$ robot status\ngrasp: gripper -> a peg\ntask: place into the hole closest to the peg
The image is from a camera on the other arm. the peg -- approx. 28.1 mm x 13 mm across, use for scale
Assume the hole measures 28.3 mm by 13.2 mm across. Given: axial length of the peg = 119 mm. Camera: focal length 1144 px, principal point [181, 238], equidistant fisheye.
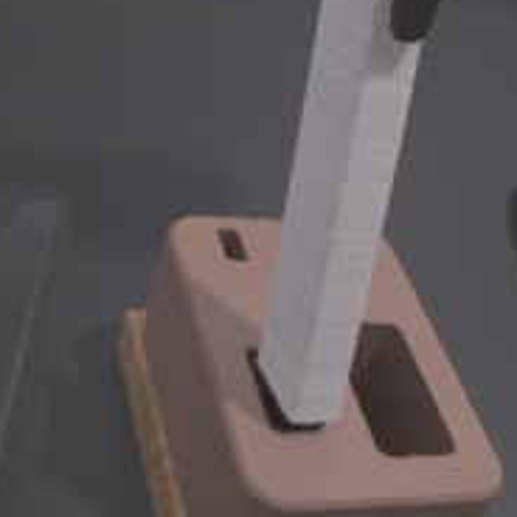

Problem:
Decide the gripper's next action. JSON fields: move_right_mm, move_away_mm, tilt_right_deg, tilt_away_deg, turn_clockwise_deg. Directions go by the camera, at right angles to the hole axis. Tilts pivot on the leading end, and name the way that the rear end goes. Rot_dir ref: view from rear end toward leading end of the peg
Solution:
{"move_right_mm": -3.2, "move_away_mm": 2.7, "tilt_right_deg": 9, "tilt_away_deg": -9, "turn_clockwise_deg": 0}
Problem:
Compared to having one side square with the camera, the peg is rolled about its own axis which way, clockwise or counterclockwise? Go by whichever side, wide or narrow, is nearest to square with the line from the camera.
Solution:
counterclockwise
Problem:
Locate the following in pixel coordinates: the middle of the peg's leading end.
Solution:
[296, 388]
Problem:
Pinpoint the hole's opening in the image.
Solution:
[283, 386]
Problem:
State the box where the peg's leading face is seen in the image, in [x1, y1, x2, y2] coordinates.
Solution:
[255, 357, 340, 423]
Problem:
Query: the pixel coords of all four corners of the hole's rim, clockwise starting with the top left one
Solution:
[245, 346], [293, 347], [324, 428], [273, 429]
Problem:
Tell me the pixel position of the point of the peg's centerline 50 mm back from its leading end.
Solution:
[334, 203]
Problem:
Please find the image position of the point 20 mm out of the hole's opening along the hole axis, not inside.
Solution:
[306, 328]
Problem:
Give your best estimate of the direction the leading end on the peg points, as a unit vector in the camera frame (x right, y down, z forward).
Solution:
[-0.13, 0.89, 0.43]
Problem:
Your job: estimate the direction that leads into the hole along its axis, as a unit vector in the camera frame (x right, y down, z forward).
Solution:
[-0.22, 0.77, 0.59]
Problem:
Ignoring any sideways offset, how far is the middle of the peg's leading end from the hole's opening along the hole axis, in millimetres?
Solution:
3.3 mm
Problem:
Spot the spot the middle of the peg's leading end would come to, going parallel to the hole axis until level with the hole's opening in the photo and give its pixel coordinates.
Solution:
[292, 398]
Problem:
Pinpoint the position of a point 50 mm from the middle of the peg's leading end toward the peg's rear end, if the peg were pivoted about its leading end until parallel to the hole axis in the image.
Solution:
[360, 229]
